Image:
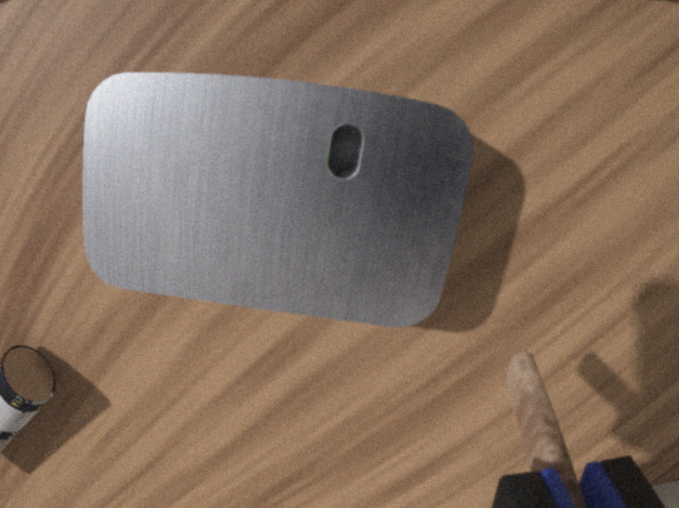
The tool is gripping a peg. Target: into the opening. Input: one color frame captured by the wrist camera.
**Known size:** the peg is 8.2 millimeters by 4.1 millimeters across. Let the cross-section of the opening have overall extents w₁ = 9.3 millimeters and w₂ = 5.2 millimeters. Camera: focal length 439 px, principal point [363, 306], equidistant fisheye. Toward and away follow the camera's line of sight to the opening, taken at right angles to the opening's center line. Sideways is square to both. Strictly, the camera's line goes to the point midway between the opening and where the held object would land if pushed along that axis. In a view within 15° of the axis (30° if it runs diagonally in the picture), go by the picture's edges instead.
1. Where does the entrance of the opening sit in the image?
[344, 151]
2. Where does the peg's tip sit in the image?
[519, 369]
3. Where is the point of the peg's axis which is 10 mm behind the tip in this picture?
[534, 414]
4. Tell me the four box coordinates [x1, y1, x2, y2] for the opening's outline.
[327, 124, 362, 178]
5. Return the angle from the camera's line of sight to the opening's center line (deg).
4°
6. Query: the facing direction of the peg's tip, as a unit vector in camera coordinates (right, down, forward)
[0.02, -0.58, 0.81]
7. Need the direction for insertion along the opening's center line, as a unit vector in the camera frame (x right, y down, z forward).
[-0.03, -0.41, 0.91]
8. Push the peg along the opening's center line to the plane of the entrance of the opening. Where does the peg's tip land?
[493, 327]
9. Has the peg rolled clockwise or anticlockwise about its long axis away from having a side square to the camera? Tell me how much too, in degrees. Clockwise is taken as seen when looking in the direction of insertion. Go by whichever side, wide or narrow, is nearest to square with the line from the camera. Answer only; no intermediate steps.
clockwise, 26°
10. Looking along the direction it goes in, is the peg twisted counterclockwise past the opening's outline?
Yes.
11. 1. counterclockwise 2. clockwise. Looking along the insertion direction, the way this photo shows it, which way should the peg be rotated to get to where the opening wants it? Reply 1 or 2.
2
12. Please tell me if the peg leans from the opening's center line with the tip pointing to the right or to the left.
right
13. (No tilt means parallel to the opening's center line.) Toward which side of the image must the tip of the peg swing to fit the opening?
Left
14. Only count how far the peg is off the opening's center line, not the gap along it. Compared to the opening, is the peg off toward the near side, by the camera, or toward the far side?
Toward the far side, 44 mm.
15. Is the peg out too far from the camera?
Yes
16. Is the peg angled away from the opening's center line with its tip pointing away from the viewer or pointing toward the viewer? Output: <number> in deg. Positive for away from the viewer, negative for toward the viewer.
-8
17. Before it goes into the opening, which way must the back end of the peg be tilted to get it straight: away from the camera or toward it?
The back end must be tilted 8° toward the camera.
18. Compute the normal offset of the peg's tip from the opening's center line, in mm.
44 mm
